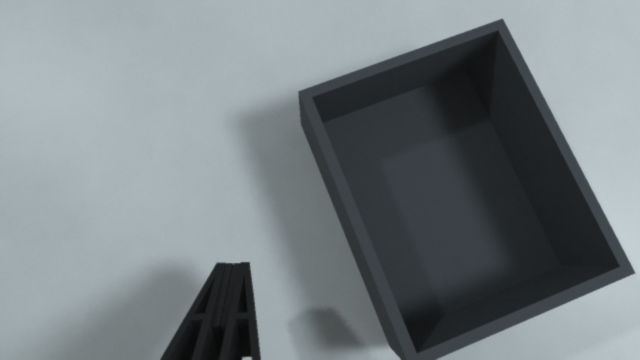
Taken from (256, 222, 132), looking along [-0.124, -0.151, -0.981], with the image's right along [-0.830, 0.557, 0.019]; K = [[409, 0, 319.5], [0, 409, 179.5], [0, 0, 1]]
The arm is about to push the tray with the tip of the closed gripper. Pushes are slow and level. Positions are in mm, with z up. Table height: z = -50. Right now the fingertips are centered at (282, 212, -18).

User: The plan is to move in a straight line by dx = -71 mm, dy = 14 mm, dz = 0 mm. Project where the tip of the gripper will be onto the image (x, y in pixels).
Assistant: (418, 200)

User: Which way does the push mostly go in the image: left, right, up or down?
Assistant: right

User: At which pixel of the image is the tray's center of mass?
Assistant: (440, 190)

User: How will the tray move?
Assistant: It slides along with almost no turn.

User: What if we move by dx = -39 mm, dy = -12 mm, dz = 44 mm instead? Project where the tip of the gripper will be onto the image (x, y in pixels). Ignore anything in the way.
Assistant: (307, 163)

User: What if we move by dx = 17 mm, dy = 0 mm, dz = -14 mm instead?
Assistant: (205, 301)

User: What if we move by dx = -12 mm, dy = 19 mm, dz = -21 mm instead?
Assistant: (295, 300)
